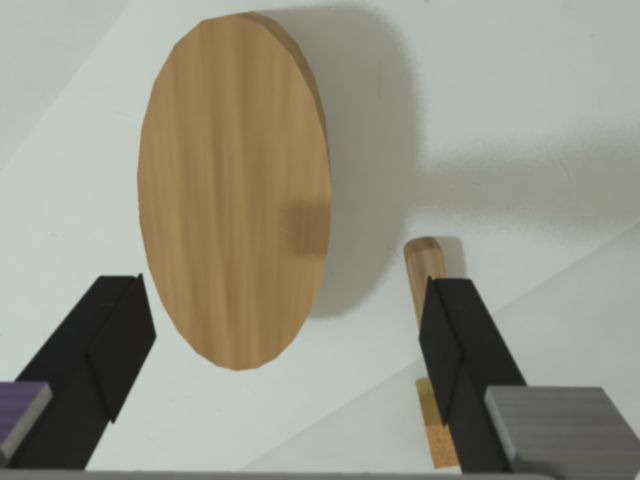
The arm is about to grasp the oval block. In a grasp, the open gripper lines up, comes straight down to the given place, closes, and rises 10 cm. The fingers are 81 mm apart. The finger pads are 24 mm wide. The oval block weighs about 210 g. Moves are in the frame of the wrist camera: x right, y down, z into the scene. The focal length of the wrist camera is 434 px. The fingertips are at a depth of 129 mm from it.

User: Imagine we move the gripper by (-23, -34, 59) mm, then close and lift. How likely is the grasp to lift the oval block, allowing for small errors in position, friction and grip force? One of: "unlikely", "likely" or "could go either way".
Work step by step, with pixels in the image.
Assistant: Open fingertips: (149, 207) and (337, 209)
Their height above the table: 21 mm
Way in: clear.
The fingers overlap it by 20 mm from their tips.
Width at the pads: 74 mm
Once gripped, the pads press on it head-on.
Weight: about 210 g
Center of mass: (243, 208), 2 mm horizontally from the middle of where it's gripped
The pads can hold that.
Answer: likely

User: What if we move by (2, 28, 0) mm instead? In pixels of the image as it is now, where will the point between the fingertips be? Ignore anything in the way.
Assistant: (292, 402)

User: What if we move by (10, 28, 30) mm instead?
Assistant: (321, 372)

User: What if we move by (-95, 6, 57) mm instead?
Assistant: (75, 301)
